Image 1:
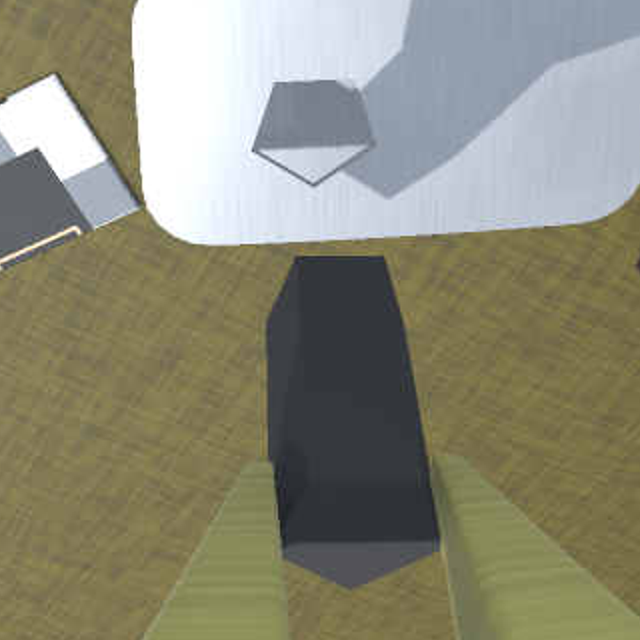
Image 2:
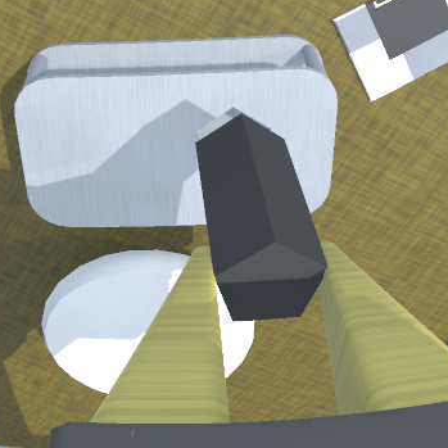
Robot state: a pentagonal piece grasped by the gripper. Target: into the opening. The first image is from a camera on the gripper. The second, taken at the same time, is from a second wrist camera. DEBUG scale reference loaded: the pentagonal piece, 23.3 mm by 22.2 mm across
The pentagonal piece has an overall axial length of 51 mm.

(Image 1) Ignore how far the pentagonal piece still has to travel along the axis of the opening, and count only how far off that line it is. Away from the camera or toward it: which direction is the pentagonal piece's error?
Away from the camera.
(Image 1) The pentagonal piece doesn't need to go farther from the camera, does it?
No, it doesn't.
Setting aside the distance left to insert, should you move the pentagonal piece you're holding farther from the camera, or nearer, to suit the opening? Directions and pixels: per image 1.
Nearer
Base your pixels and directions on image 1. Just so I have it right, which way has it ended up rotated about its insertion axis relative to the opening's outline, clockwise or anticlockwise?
Clockwise
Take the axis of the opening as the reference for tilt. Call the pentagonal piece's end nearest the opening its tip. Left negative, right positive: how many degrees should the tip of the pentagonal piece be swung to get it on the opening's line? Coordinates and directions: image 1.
-2.5°
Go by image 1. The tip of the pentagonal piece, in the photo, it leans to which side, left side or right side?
right
